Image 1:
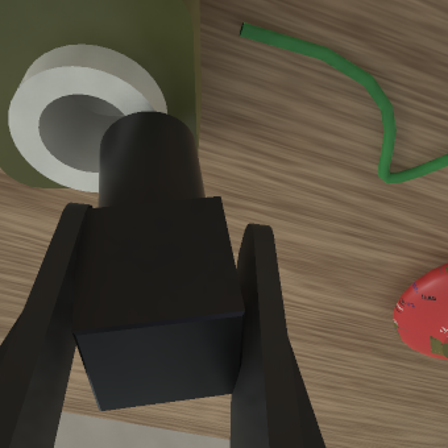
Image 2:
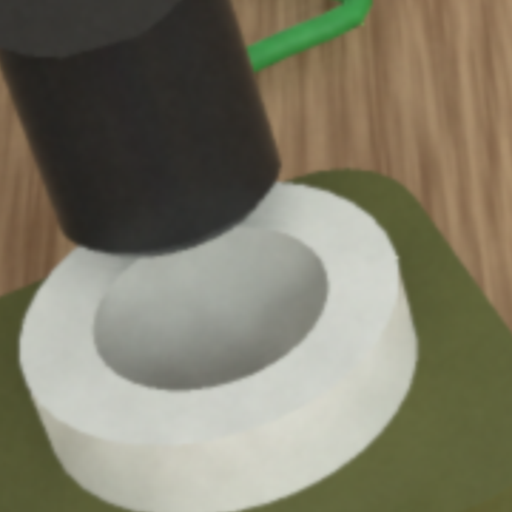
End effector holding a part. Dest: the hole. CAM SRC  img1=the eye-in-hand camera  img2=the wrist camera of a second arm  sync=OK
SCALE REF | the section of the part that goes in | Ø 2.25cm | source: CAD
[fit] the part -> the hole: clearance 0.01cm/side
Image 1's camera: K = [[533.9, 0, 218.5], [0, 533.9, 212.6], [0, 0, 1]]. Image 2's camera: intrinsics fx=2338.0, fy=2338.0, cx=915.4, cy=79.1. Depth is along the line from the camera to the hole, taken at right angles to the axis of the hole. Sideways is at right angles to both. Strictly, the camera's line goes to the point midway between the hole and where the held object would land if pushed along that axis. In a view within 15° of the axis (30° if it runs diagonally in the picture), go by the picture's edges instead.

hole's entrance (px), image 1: (87, 135)
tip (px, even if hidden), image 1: (148, 146)
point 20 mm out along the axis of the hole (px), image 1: (68, 192)
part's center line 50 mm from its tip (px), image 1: (162, 324)
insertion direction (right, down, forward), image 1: [0.02, -0.70, 0.72]
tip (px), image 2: (175, 204)
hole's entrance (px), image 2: (211, 305)
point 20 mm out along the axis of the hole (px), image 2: (161, 151)
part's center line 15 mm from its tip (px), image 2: (133, 79)
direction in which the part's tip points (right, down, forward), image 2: [0.12, 0.85, 0.51]
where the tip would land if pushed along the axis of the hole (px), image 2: (179, 216)
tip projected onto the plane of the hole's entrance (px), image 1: (149, 142)

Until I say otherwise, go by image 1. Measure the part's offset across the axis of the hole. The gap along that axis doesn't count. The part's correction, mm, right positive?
-14 mm

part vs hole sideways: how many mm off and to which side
14 mm, right

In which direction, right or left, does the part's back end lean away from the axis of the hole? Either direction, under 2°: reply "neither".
right

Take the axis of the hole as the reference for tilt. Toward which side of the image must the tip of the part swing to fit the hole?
Right

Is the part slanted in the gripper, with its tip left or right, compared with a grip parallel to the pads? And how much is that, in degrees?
left, 9°
